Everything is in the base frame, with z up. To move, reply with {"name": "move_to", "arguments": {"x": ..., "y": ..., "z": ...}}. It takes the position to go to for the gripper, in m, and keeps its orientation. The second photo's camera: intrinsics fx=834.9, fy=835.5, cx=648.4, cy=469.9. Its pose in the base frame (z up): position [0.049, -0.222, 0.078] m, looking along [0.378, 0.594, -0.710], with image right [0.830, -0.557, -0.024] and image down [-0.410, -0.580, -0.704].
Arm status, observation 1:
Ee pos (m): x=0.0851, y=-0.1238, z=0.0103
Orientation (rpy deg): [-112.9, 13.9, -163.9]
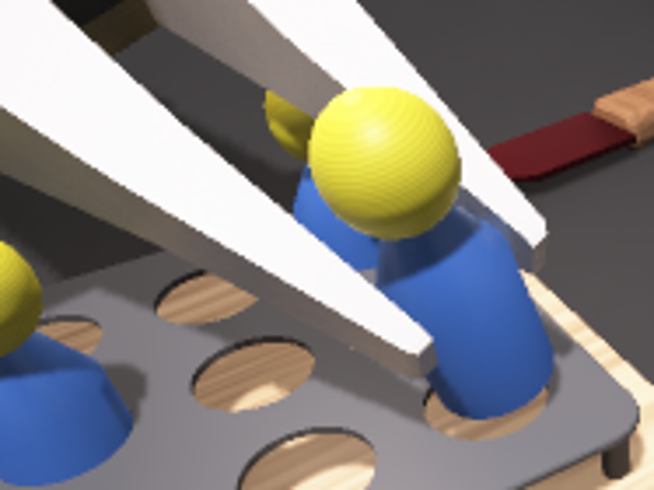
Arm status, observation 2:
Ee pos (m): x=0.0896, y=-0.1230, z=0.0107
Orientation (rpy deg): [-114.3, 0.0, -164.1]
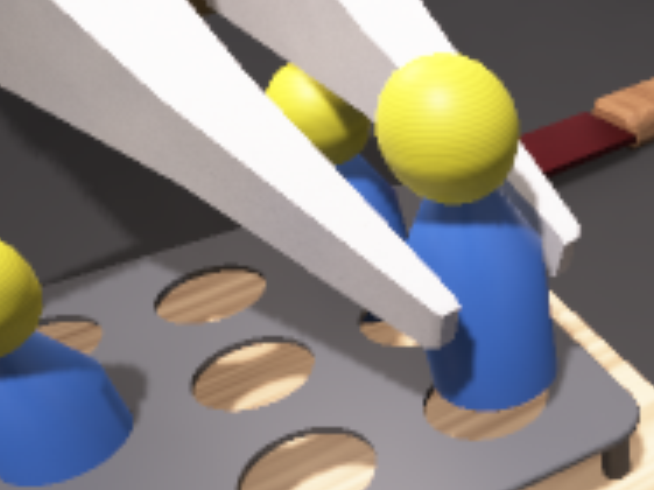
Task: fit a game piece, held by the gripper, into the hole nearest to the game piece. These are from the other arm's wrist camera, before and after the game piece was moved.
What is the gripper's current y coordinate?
-0.1230 m

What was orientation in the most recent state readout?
[-114.3, 0.0, -164.1]

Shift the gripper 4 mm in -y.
{"name": "move_to", "arguments": {"x": 0.0896, "y": -0.1270, "z": 0.0107}}
